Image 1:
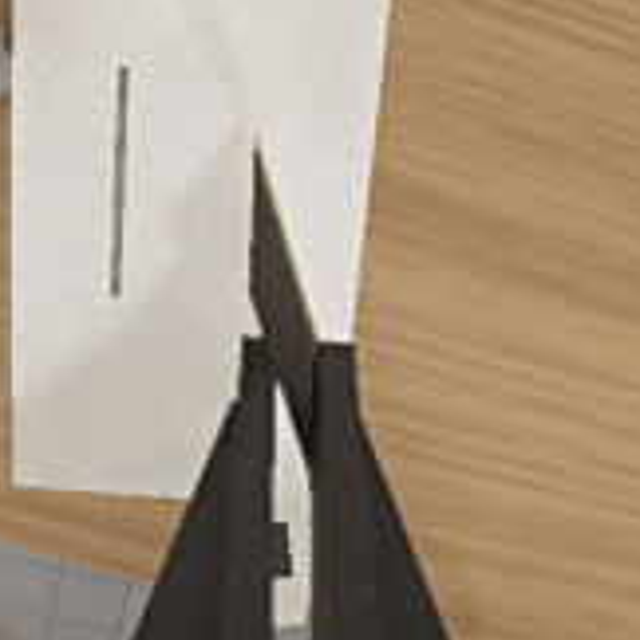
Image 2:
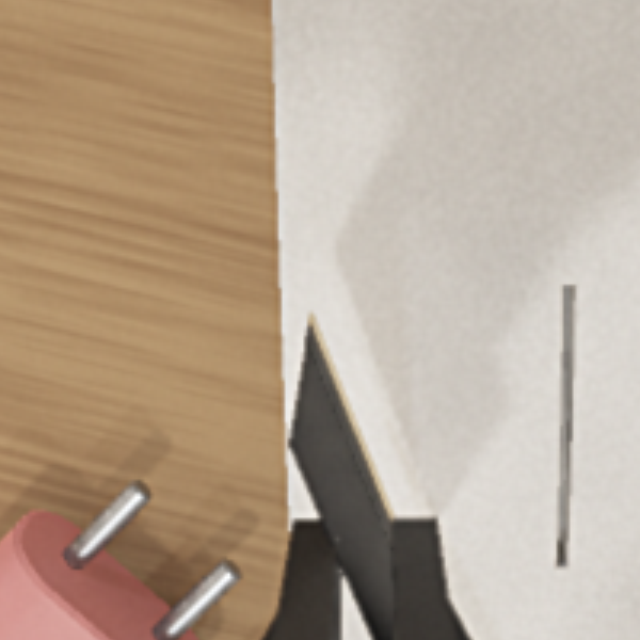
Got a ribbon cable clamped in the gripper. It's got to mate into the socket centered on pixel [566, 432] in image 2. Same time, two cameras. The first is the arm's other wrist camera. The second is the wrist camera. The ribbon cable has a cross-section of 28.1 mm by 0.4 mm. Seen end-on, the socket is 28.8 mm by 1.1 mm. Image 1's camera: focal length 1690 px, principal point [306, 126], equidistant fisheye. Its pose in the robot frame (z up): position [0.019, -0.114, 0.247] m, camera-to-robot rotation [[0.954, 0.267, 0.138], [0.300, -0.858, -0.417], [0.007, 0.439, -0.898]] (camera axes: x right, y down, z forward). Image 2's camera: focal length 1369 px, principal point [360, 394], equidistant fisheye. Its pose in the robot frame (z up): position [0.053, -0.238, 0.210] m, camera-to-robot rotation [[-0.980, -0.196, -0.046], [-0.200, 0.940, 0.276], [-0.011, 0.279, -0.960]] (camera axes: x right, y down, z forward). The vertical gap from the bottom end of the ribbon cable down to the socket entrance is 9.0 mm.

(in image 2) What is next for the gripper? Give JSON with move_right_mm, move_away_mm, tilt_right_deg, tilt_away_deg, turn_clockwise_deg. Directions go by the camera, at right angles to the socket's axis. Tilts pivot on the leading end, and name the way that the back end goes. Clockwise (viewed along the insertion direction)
{"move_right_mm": 18.5, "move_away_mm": 5.0, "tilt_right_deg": 0, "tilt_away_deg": -2, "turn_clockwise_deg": 20}
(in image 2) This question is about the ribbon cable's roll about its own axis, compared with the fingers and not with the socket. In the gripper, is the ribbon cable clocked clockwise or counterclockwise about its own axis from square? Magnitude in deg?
20° counterclockwise
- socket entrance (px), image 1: [118, 186]
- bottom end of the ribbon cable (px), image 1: [292, 249]
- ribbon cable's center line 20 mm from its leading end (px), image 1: [292, 349]
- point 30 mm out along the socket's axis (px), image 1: [89, 337]
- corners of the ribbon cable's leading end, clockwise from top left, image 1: [256, 139], [260, 138], [326, 353], [322, 354]
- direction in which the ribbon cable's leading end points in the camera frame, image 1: [-0.01, -0.41, 0.91]
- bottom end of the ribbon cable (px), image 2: [368, 454]
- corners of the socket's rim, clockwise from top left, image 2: [563, 286], [575, 286], [568, 567], [557, 568]
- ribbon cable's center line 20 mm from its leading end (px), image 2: [367, 548]
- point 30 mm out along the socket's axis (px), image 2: [618, 552]
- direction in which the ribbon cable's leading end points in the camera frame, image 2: [0.01, -0.32, 0.95]
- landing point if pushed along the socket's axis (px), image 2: [368, 424]
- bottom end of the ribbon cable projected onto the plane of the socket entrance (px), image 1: [292, 208]
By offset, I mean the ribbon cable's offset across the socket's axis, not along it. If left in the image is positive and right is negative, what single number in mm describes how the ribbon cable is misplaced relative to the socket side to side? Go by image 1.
-19.1 mm
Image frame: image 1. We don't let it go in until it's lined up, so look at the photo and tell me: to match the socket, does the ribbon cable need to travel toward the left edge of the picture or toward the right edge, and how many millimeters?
Toward the left edge, 19.1 mm
